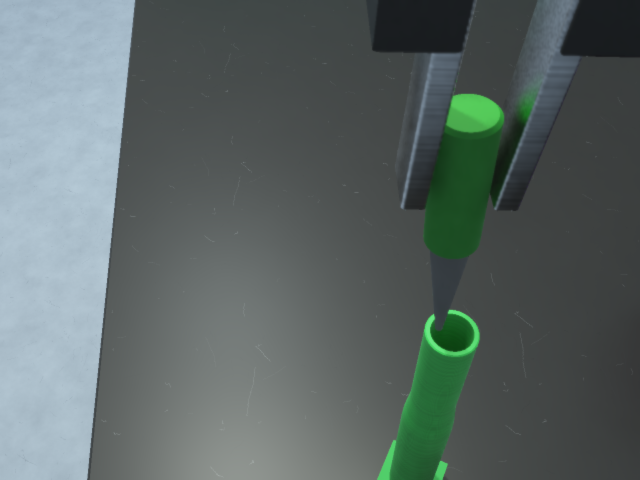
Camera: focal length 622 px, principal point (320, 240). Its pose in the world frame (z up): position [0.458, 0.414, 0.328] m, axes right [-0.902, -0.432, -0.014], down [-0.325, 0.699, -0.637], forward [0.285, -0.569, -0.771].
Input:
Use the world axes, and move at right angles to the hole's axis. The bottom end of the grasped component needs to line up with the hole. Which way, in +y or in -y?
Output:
-y
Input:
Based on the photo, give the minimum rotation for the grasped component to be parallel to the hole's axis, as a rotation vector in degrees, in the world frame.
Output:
[1, -3, 0]
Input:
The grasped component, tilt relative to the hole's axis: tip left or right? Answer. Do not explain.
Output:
Right
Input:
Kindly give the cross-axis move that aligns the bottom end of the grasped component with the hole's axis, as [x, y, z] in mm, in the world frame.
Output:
[-4.3, -1.9, 0.0]
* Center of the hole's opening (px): (452, 332)
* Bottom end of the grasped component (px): (438, 327)
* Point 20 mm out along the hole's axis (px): (462, 297)
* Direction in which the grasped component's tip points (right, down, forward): [0.07, 0.64, 0.77]
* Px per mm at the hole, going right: 3.2
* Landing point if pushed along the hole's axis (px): (437, 332)
